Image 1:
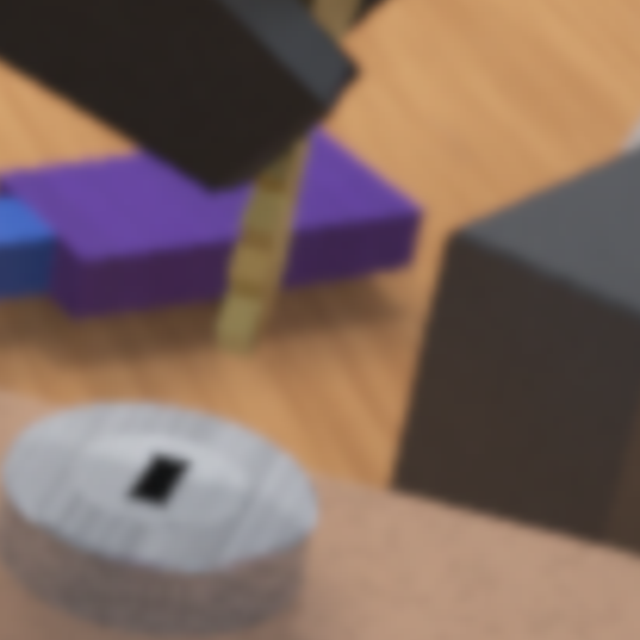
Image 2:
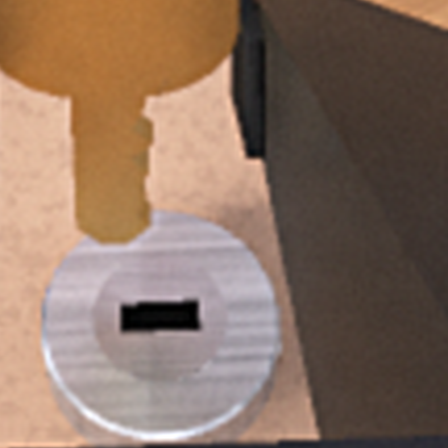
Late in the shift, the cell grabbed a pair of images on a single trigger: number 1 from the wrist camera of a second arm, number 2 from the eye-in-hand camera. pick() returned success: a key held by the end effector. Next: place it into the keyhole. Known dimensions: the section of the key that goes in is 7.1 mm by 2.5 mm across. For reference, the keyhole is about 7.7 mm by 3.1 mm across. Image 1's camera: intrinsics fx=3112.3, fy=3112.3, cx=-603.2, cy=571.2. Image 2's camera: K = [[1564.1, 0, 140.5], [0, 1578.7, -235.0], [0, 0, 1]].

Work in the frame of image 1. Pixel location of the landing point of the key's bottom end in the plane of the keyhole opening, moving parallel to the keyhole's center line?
(215, 466)

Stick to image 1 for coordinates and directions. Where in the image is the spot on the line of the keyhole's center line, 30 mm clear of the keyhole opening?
(224, 114)

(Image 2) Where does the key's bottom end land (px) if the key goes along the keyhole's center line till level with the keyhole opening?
(118, 287)

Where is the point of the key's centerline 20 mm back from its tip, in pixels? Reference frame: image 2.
(112, 105)

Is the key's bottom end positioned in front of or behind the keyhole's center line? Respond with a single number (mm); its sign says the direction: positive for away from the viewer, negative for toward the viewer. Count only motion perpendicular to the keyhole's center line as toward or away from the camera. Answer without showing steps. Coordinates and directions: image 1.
3.3

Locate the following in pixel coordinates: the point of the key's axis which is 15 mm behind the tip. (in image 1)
(278, 168)

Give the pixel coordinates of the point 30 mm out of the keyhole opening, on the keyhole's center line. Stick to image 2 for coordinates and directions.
(153, 144)

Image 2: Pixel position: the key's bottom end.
(114, 233)

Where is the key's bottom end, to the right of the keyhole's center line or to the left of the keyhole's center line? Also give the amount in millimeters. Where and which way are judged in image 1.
Right, 3.9 mm

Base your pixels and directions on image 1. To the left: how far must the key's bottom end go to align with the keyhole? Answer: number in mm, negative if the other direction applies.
3.9

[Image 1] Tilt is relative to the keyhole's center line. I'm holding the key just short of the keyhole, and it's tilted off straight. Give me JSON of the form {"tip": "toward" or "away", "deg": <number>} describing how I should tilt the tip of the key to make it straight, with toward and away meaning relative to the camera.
{"tip": "toward", "deg": 1.9}

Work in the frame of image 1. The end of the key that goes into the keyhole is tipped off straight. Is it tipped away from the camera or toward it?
away

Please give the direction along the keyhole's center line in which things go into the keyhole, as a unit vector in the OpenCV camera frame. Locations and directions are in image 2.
[0.03, 0.72, 0.69]

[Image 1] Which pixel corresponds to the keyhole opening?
(159, 479)

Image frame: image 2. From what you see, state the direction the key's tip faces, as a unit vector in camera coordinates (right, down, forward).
[0.00, 0.74, 0.67]

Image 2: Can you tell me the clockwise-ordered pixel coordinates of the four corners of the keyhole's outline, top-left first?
(120, 303), (198, 299), (200, 329), (121, 333)

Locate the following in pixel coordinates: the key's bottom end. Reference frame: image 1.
(238, 348)

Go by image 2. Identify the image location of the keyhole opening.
(160, 316)

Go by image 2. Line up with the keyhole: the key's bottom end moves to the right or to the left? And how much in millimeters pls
Right, 3.9 mm
